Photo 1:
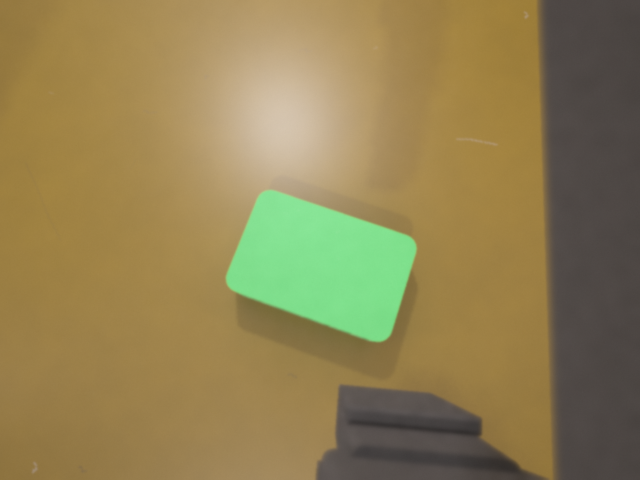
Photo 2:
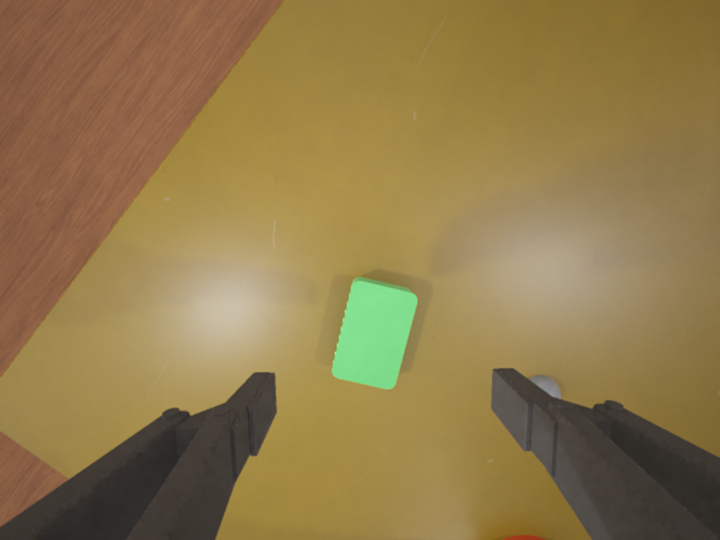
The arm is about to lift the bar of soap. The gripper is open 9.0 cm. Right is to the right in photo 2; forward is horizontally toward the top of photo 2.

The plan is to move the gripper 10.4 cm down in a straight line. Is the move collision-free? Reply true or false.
true
